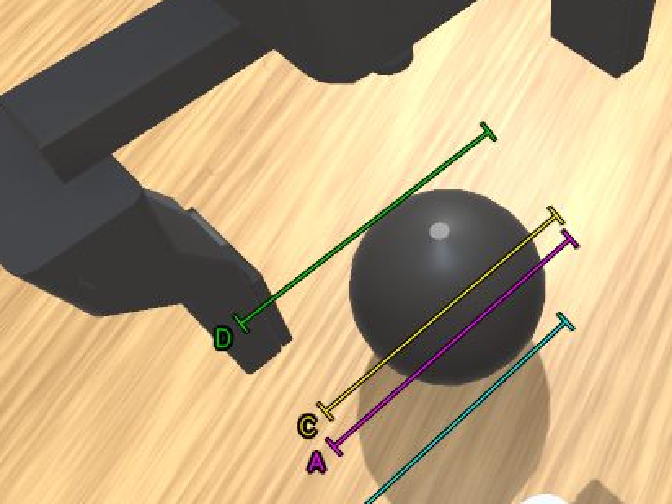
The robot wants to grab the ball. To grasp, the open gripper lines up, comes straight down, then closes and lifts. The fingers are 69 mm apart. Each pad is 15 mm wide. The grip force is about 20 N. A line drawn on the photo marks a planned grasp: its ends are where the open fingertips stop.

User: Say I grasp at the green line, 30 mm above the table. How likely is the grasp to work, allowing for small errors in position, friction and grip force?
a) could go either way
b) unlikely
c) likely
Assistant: b
